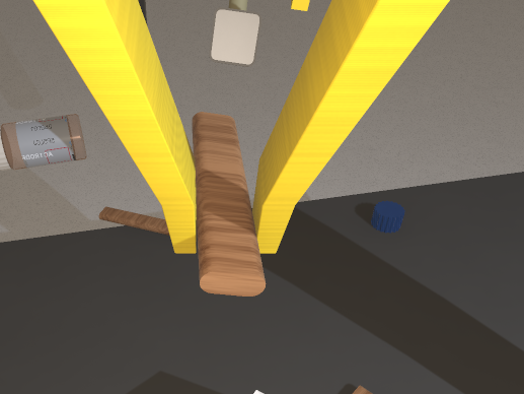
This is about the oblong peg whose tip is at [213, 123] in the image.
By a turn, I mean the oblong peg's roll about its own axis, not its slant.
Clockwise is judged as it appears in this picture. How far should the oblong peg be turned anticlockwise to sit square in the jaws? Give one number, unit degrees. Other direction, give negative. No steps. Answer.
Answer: +10
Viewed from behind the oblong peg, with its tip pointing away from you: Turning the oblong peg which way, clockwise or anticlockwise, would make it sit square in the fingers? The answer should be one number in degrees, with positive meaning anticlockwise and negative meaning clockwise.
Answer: +10
